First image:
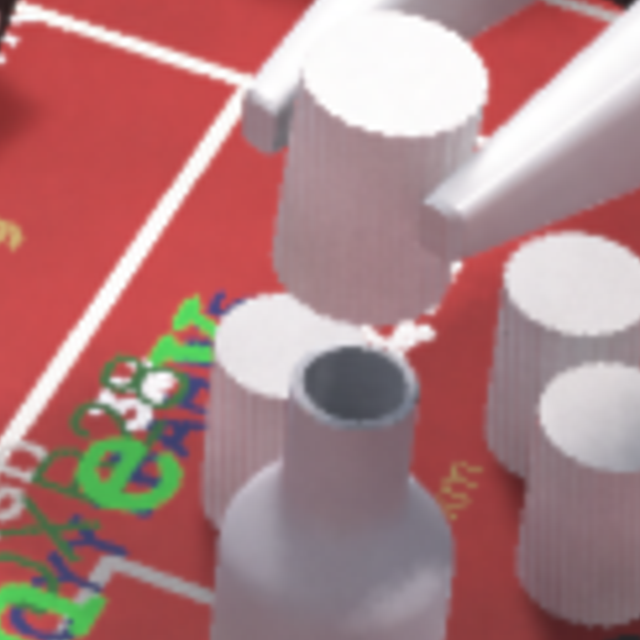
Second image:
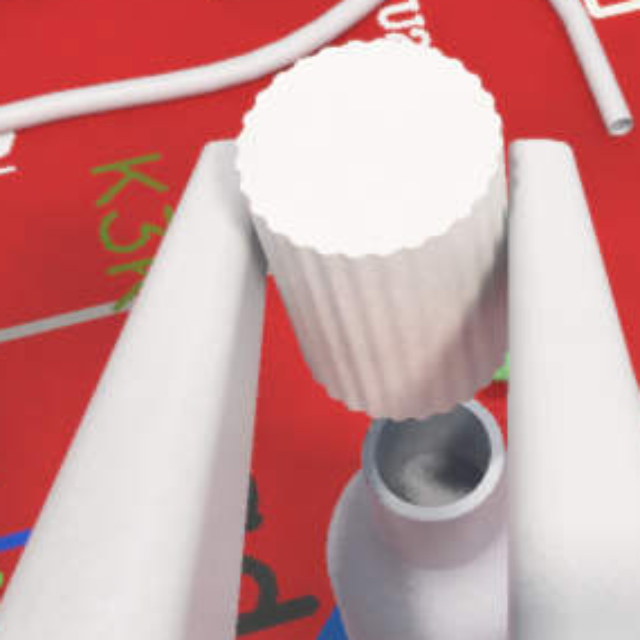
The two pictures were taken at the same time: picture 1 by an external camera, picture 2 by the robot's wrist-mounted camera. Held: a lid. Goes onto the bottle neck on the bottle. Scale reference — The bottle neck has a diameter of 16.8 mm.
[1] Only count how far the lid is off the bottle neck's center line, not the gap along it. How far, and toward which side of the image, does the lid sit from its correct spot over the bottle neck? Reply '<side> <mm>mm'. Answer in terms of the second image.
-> left 1.0mm

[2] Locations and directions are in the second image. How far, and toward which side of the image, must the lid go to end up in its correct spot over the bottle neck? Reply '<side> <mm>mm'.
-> right 1.0mm

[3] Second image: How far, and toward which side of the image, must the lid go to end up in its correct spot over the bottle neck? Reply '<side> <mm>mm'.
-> right 1.0mm

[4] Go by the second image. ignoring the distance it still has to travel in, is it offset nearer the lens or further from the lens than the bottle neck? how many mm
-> further from the lens, 4.1 mm

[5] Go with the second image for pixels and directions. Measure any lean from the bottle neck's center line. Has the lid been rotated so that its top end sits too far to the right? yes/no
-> no

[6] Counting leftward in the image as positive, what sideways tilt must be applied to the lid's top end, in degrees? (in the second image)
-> -2.6°

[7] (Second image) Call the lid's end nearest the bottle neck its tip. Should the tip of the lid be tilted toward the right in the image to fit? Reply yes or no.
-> no
